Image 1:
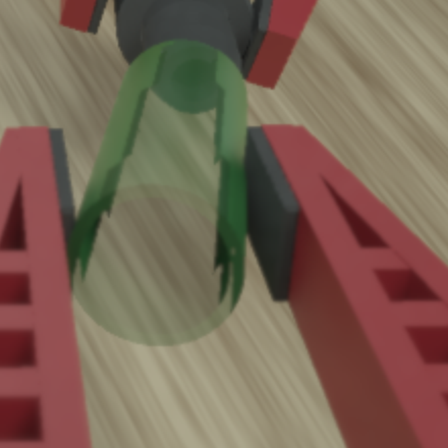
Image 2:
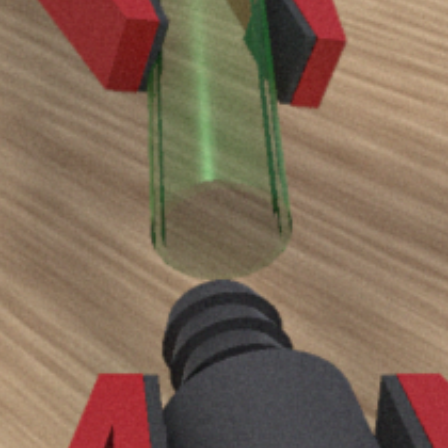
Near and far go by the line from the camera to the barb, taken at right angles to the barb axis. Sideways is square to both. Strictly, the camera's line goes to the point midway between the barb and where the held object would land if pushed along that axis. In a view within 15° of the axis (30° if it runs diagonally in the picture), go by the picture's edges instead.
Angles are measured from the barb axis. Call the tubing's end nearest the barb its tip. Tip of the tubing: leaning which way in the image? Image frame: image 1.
Right

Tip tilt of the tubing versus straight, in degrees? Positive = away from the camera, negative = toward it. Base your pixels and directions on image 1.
+11°

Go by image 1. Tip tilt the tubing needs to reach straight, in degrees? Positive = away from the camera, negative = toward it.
-11°

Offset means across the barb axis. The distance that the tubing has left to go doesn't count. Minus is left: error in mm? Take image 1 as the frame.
-2.2 mm

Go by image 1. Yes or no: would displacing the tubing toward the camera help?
No
